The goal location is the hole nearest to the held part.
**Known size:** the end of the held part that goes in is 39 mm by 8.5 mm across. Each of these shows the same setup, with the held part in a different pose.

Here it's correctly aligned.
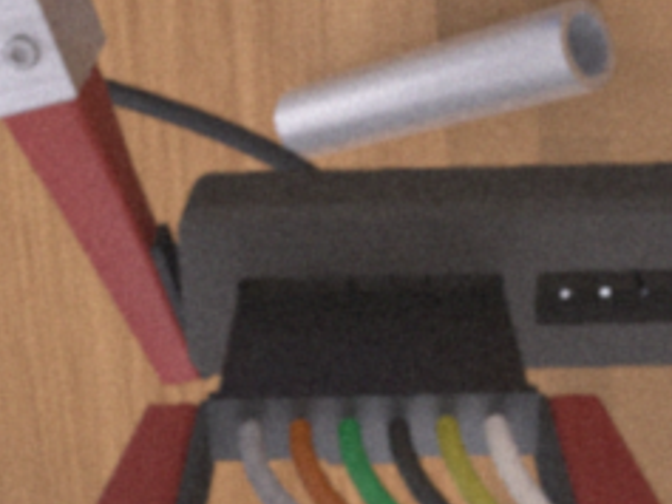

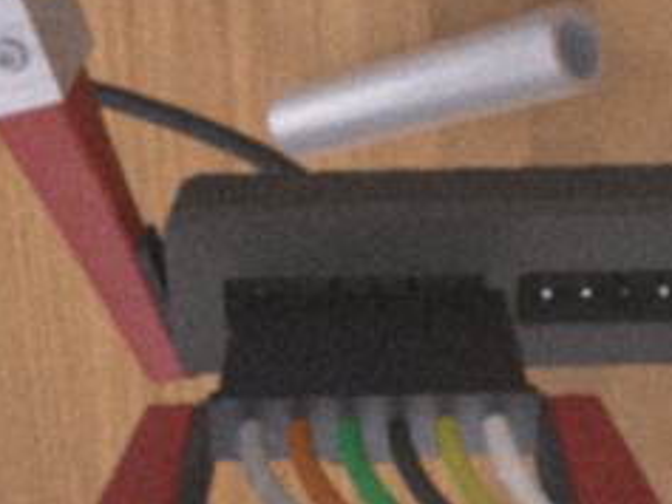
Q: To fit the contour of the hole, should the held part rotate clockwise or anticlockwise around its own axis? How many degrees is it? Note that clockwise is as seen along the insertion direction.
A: 0°

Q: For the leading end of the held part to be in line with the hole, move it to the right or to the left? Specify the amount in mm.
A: 2.4 mm left

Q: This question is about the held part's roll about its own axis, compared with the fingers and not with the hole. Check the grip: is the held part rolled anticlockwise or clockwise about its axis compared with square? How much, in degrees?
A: 0°
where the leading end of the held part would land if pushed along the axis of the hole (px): [370, 295]

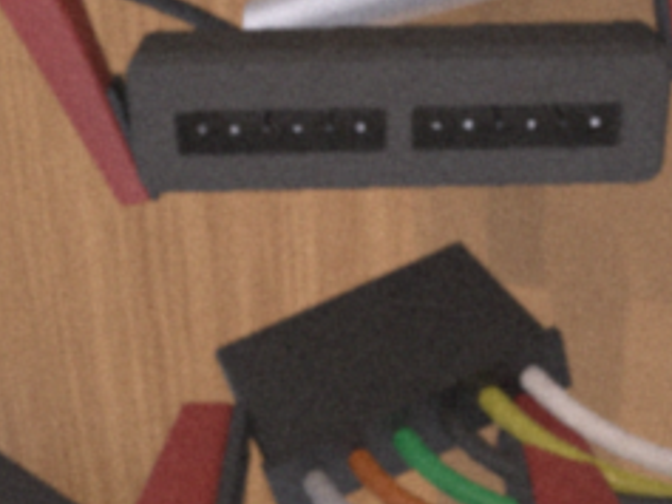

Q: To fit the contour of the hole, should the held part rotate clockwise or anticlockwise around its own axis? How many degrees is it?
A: 14° clockwise

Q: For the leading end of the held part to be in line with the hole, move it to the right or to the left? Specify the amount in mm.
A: 13.1 mm left

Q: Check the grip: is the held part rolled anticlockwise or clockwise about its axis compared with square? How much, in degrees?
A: 14° anticlockwise
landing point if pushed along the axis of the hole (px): [349, 152]

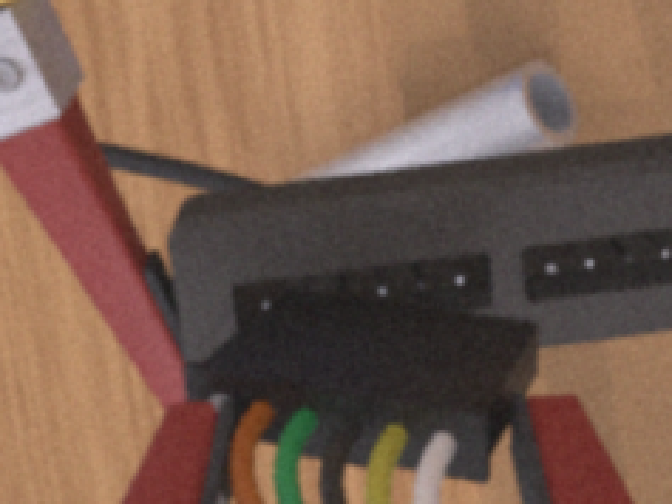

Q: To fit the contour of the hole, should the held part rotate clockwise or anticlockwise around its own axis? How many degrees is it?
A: 5° anticlockwise

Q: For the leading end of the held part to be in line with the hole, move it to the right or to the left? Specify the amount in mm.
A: 5.5 mm left

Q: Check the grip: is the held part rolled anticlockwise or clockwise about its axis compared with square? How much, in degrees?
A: 1° anticlockwise
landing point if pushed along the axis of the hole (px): [402, 307]

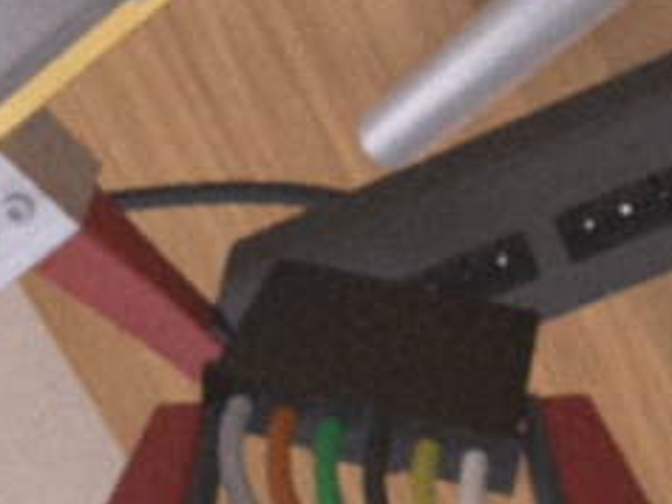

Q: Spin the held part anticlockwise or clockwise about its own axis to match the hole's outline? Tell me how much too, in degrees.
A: 31° anticlockwise

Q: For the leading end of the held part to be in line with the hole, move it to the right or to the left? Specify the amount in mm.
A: 1.7 mm right

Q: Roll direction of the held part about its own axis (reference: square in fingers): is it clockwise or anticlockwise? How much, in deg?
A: 6° clockwise
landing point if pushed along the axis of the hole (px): [400, 270]

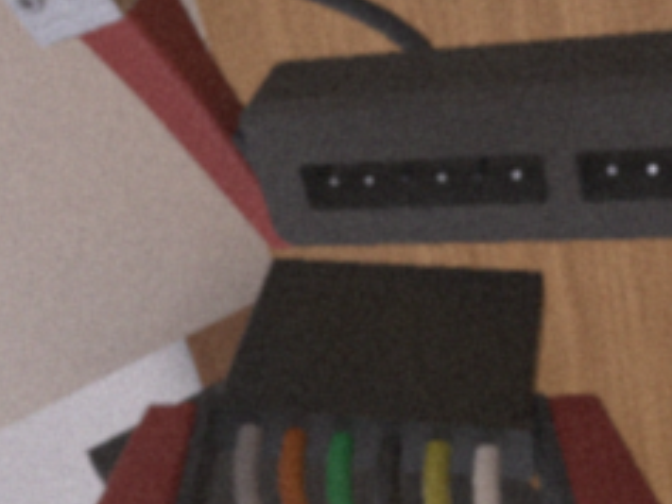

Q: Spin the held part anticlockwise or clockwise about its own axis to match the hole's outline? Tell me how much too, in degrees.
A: 7° anticlockwise

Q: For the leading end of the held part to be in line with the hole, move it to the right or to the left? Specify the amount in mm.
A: 3.3 mm left

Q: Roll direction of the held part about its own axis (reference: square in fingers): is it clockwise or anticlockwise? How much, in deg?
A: 6° anticlockwise
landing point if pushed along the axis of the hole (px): [438, 197]
